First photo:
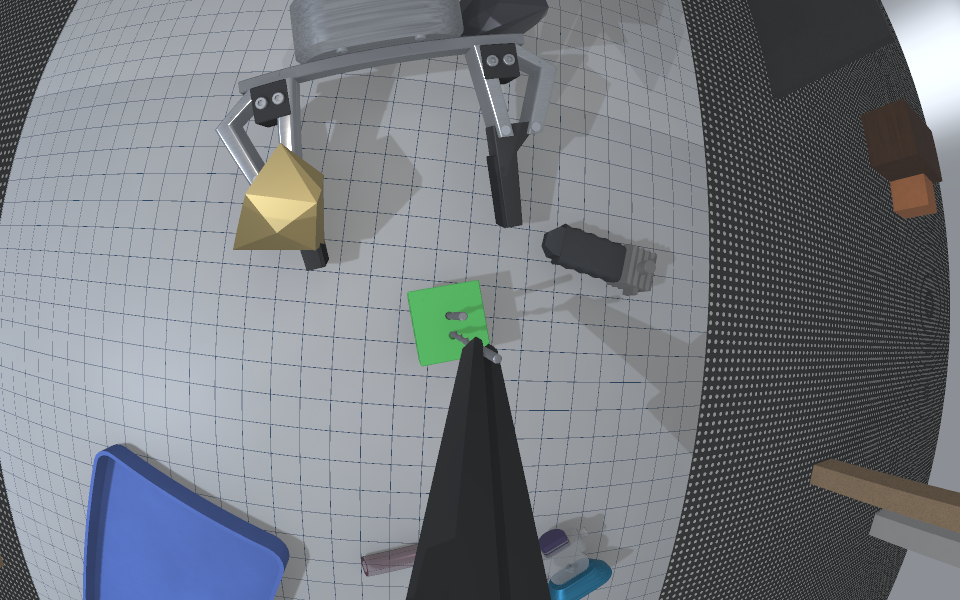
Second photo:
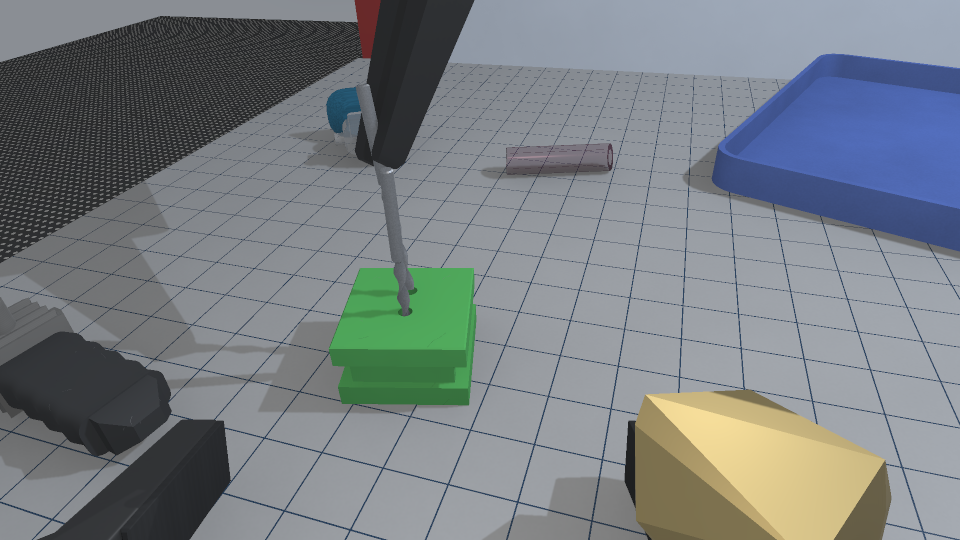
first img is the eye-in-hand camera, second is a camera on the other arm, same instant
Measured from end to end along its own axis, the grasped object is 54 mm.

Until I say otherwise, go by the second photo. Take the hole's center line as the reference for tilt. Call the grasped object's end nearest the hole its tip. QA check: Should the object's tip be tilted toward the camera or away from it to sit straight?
The tip should be tilted 10° away from the camera.

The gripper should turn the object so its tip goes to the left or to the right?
So the tip goes to the left.

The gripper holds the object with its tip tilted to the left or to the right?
The tip is tilted to the right.

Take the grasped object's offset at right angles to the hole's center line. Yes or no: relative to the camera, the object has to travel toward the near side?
No
